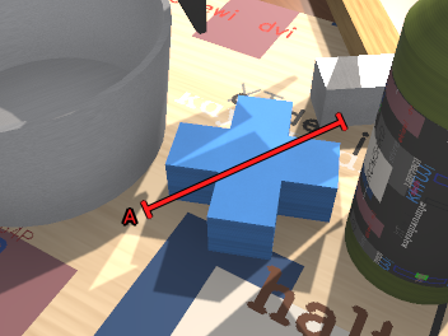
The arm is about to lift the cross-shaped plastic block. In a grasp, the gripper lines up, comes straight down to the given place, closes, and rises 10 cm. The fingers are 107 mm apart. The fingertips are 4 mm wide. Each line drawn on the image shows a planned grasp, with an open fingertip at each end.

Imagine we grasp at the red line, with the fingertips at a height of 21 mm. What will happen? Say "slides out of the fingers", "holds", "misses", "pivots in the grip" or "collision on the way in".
holds
